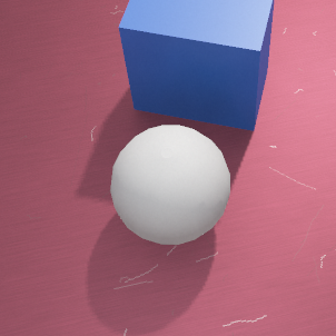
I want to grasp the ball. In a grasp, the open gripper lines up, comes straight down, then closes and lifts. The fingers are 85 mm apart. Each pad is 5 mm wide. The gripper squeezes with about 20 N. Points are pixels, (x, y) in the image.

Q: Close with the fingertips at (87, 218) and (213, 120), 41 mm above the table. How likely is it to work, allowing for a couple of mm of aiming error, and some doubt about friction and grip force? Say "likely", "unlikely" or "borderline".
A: borderline
